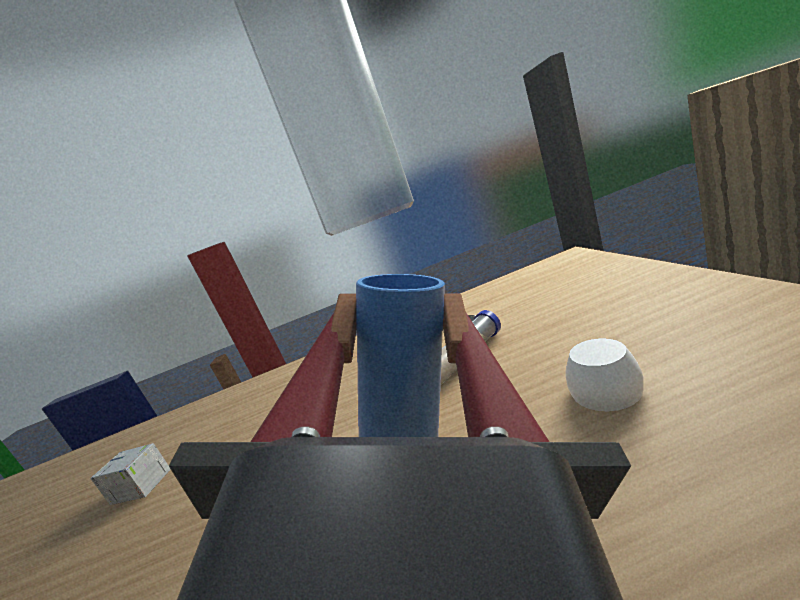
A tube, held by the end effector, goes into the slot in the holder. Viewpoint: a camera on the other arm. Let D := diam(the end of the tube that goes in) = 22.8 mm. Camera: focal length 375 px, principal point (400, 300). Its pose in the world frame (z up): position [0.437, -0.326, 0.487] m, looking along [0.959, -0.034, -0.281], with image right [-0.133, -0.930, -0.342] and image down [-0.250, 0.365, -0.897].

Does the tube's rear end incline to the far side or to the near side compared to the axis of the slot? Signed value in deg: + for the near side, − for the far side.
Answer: -1

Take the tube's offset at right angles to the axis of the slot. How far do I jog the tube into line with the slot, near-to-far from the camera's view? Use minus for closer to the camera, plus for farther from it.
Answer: +29.7 mm

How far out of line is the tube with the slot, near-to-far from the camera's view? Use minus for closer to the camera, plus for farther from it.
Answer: -29.7 mm

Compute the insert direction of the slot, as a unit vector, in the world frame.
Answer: [-0.01, 0.36, -0.93]

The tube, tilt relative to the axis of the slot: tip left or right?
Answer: Right

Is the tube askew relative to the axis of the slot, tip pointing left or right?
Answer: Right

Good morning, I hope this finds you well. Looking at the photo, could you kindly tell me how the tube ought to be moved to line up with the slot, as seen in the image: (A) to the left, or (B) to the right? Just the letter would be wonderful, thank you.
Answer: B

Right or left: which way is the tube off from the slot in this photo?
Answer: It's off to the left.

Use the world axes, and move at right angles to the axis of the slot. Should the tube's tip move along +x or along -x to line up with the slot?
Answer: +x

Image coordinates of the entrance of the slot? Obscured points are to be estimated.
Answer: (400, 281)

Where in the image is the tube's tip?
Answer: (371, 221)

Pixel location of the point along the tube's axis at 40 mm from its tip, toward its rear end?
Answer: (307, 48)

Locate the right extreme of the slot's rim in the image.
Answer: (438, 281)

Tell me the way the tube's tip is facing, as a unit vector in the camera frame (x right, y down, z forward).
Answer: [0.34, 0.92, 0.21]

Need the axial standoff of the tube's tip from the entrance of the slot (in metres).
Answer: 0.0205 m

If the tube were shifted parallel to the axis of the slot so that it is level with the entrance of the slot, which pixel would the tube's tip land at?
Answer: (371, 302)

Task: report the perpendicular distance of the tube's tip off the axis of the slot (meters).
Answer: 0.0308 m

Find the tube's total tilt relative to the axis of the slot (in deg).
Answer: 20 degrees
